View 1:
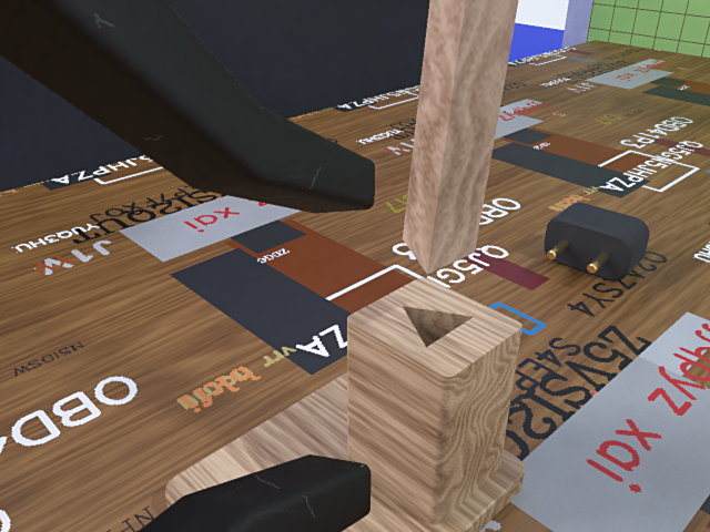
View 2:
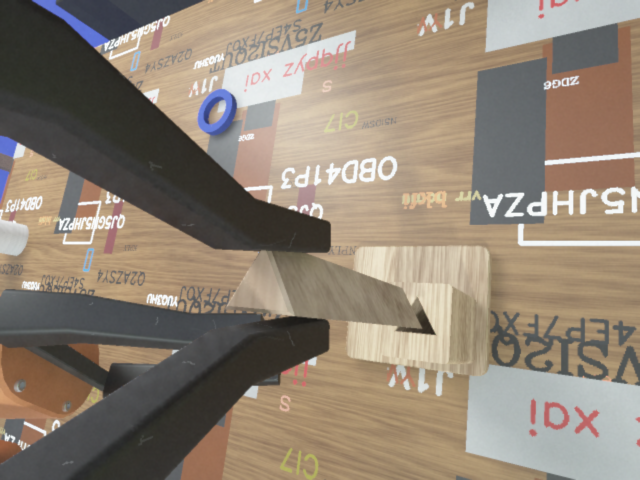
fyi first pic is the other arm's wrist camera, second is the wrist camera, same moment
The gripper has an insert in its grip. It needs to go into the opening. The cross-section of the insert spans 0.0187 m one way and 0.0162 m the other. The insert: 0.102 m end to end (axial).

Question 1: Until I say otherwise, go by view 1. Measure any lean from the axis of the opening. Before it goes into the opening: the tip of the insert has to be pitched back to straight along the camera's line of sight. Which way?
Away from the lens
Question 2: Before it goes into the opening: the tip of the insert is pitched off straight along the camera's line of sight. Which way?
Toward the lens
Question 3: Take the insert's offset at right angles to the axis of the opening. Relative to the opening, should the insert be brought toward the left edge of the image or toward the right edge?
It should be brought toward the right edge.
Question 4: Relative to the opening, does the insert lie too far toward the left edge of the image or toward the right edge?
It lies too far toward the left edge.
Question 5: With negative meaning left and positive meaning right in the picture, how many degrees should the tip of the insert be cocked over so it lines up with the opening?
3.5°
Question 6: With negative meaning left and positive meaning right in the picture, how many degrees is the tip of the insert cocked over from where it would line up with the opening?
-3.5°
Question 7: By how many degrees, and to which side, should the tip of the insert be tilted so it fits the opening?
3.5° to the right
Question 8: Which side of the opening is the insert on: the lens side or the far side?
the far side
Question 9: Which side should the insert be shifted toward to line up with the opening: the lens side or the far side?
the lens side
